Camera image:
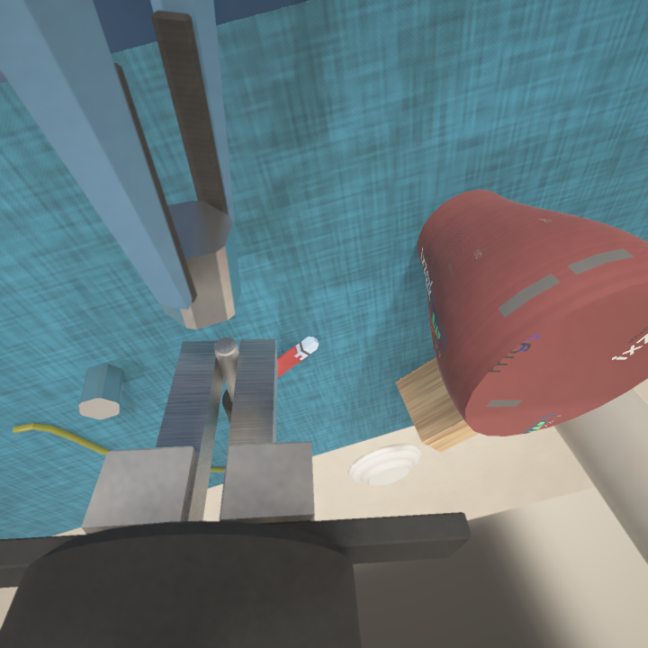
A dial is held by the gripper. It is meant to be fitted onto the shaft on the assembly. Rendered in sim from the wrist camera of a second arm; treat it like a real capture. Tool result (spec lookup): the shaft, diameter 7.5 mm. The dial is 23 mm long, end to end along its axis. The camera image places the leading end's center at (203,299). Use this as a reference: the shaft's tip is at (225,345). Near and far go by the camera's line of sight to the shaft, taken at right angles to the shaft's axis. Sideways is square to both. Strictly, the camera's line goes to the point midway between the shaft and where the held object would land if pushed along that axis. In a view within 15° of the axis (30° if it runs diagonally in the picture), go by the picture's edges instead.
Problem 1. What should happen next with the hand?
Swing the dial's back end 3 degrees left, pivoting on its leading end. Shift the dial 2 mm right and 4 mm away from the camera. Then slide it straight on.
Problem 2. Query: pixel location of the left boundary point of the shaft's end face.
(215,348)
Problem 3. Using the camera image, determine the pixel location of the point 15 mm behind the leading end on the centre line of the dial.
(192,257)
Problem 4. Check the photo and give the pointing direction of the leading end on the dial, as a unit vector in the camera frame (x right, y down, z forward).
[-0.09, 0.60, 0.79]
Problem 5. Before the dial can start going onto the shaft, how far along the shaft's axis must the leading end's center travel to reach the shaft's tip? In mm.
28 mm
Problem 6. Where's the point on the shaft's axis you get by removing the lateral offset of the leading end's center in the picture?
(208,287)
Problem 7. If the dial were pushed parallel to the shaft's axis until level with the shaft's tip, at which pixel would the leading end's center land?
(221,356)
